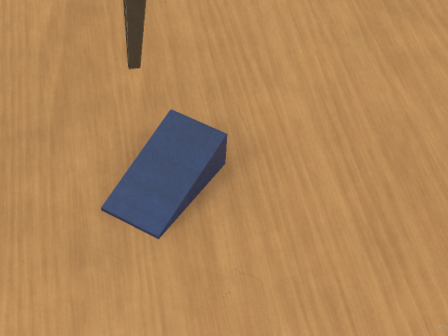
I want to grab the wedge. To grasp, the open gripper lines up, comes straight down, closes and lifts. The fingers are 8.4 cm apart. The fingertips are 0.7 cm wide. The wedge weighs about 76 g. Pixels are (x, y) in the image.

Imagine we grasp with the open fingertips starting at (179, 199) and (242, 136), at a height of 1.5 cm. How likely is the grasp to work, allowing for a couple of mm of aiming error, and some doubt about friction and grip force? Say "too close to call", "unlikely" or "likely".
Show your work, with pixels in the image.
Way in: clear.
The fingers overlap it by 1.7 cm from their tips.
They meet a corner or a slope.
That's too steep for friction to hold.
Answer: unlikely
